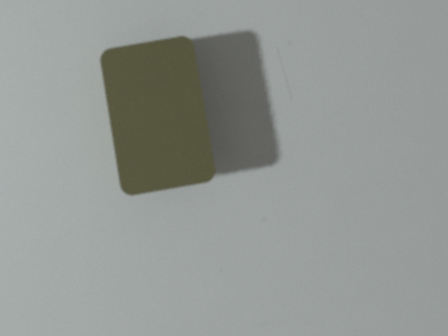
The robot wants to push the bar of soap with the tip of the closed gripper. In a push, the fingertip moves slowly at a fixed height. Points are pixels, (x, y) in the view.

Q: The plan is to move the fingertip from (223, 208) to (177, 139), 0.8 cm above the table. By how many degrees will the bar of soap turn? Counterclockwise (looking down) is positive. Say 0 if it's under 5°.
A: 0
